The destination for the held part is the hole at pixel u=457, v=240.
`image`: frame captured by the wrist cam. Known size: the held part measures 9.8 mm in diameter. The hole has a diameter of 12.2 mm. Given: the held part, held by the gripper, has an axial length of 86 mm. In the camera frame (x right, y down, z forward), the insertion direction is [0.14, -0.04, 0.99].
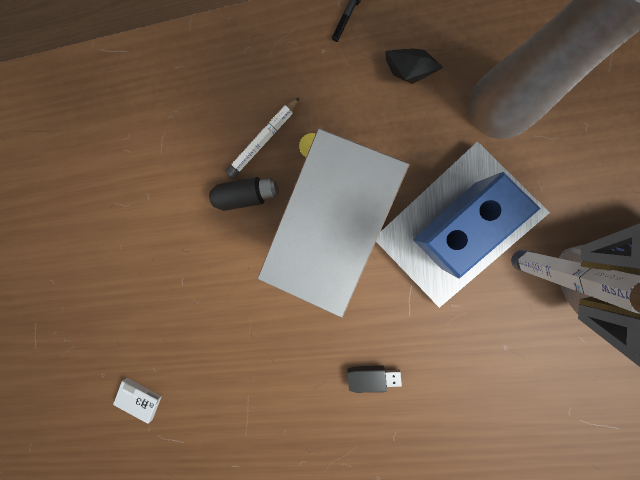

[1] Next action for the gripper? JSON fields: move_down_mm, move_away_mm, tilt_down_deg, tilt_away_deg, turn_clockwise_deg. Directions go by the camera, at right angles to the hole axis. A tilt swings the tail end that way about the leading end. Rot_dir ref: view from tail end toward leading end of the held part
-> {"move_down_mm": -3.9, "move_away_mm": -17.5, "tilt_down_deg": -2, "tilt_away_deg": 4, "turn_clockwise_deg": 0}
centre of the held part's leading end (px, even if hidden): (522, 260)
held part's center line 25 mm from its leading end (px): (548, 267)
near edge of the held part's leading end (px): (513, 258)
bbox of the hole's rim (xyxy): [446, 229, 467, 250]
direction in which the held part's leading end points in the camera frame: [0.22, -0.05, 0.97]
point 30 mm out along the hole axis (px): (474, 242)
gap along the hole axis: 43.8 mm
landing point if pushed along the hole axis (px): (486, 252)
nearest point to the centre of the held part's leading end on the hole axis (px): (484, 244)
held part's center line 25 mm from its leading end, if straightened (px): (554, 267)
